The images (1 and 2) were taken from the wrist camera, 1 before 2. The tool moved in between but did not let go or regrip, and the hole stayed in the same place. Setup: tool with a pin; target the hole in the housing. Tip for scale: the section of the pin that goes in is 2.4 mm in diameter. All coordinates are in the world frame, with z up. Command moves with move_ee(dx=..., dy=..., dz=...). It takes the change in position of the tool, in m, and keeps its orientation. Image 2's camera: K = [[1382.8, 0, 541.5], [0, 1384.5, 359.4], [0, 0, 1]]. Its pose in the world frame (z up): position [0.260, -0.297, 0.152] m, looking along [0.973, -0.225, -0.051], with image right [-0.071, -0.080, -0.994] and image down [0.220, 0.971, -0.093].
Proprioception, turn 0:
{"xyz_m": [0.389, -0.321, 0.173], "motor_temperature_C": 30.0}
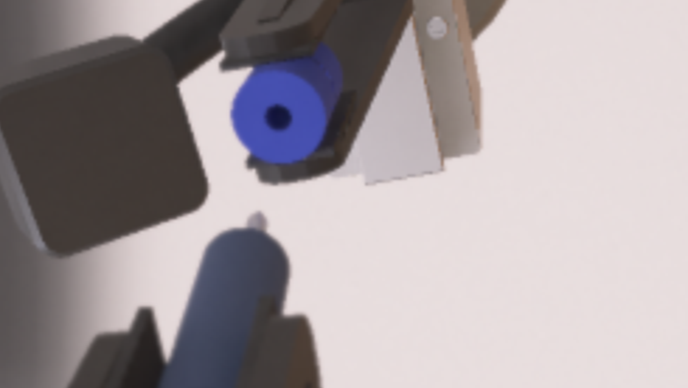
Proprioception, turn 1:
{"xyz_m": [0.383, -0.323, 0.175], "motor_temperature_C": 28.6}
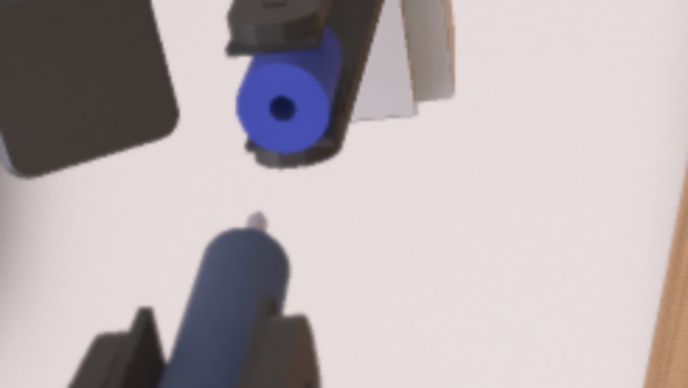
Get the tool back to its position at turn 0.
move_ee(dx=0.006, dy=0.002, dz=-0.002)
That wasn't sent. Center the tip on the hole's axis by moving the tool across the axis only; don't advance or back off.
move_ee(dx=-0.002, dy=-0.002, dz=0.000)
